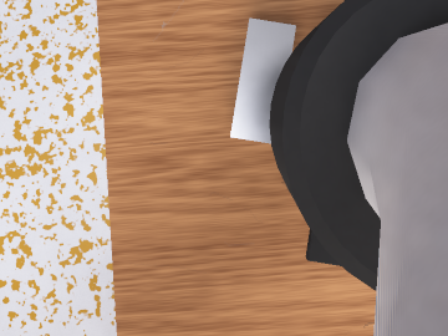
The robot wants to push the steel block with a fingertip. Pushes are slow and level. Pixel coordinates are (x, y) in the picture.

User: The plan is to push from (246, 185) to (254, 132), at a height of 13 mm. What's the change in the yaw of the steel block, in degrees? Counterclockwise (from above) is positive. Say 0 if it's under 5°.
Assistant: 0
